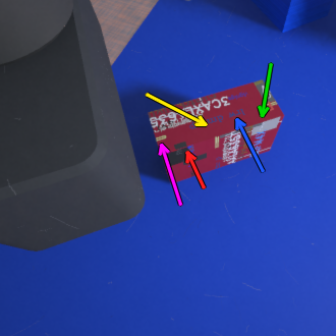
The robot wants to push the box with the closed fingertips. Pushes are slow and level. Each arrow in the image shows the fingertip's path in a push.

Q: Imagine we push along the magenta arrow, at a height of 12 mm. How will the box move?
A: It slides, and turns clockwise by about 40° (seen from above).

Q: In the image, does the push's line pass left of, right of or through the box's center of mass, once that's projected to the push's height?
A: Left of it
